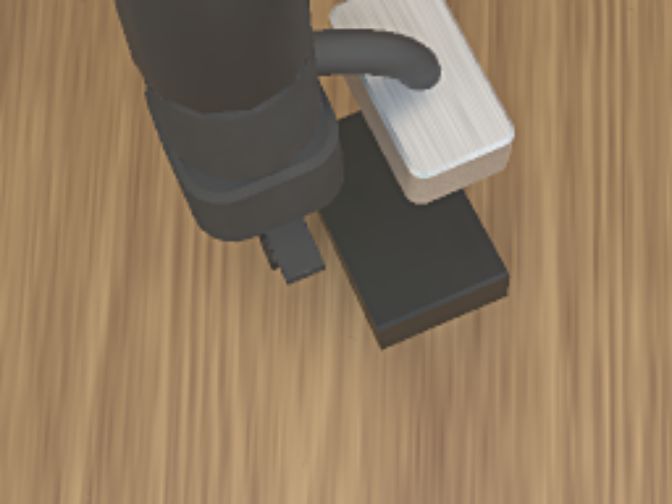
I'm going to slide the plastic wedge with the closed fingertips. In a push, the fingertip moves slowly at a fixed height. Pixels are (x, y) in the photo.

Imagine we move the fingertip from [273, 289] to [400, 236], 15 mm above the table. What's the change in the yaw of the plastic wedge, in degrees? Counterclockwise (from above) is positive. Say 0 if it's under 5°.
0
